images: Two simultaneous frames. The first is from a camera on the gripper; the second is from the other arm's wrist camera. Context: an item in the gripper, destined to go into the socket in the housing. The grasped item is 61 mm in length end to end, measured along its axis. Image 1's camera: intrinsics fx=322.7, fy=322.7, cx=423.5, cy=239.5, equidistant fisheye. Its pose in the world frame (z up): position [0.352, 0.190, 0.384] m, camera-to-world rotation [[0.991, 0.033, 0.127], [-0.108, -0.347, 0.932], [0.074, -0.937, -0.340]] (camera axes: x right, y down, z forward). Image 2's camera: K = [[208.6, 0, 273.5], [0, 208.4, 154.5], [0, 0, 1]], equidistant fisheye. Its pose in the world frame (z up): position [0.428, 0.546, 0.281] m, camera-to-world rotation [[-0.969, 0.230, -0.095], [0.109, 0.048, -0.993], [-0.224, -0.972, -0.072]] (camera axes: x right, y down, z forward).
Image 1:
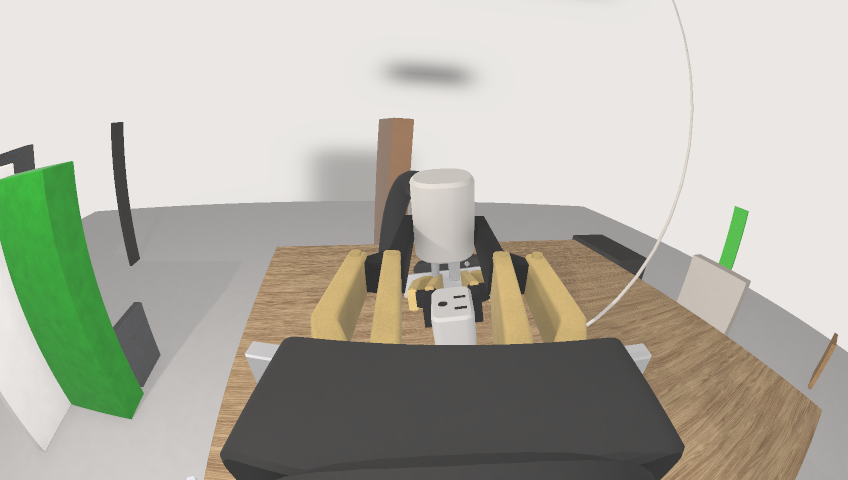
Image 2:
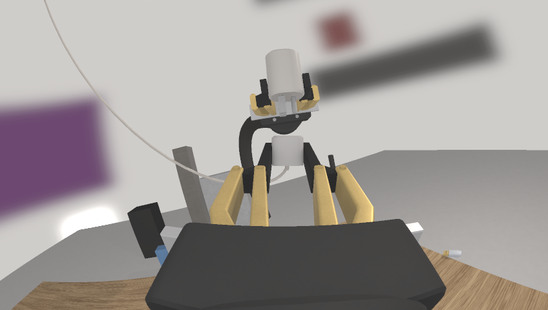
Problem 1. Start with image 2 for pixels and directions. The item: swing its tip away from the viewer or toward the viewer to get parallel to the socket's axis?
away
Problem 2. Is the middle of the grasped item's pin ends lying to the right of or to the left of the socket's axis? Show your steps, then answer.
Tip at (288, 114), socket at (286, 136)
Gap along the axis ≈ 20.1 mm
Pushed straight in, it lands at (288, 136)
Its miss has a component of 2.0 px to the right
Scale that way ≈ 1.11 px/mm
Offset = 2.0 / 1.11 = 1.8 mm
So: right
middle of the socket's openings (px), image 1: (452, 302)
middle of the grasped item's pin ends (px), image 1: (445, 274)
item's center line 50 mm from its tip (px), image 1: (442, 195)
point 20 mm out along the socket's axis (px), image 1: (448, 274)
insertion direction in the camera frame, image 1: [0.14, 0.92, 0.36]
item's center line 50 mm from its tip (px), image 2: (283, 65)
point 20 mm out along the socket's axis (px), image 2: (286, 114)
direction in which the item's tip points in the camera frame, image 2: [0.09, 0.99, -0.06]
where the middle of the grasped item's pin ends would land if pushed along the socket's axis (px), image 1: (449, 302)
